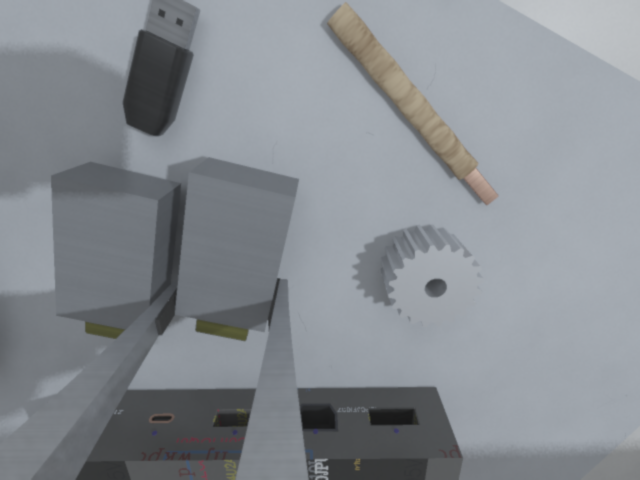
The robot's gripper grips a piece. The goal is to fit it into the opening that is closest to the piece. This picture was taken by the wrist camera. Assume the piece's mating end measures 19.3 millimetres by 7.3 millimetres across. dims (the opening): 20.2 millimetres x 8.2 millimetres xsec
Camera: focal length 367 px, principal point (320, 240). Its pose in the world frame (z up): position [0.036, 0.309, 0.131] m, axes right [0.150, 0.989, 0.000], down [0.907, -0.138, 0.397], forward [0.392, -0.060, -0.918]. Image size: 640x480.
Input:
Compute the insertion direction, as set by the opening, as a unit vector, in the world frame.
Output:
[0.99, -0.14, 0.00]
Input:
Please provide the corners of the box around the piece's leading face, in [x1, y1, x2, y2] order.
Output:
[196, 320, 248, 341]
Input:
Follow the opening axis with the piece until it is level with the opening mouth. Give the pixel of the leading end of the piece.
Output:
(235, 415)
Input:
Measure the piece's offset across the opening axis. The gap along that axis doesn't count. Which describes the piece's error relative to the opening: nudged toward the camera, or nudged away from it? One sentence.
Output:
It's nudged away from the camera.
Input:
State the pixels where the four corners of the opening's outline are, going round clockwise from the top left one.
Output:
(217, 410), (263, 409), (260, 425), (212, 426)
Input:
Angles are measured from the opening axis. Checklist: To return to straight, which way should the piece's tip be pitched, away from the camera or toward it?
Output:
The tip should be pitched 5.9° toward the camera.
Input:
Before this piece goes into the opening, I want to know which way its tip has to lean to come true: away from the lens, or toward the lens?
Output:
Toward the lens
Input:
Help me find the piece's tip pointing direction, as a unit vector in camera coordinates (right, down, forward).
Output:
[-0.24, 0.88, 0.41]
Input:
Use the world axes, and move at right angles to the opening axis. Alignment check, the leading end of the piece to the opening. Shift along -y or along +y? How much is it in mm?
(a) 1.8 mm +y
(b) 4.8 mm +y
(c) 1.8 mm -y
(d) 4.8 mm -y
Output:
a
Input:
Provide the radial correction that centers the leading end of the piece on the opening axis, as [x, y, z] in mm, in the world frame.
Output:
[0.2, 1.8, 1.4]
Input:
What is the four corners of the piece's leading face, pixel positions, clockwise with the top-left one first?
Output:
(201, 320), (248, 329), (244, 341), (196, 332)
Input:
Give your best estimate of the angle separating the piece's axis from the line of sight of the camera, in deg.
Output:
49.7°
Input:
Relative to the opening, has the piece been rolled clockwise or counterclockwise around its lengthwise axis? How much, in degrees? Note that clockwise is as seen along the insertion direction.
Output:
0.0°
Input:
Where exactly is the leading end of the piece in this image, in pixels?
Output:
(222, 330)
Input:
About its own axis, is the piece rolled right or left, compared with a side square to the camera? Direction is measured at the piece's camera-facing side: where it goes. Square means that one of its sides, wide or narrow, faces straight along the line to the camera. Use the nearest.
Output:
Left
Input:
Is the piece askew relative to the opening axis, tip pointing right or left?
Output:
Left
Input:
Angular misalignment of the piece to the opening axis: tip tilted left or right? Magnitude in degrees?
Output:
Left, 13.5°
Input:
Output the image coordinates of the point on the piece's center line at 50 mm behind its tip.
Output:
(243, 211)
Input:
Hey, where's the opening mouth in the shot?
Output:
(238, 417)
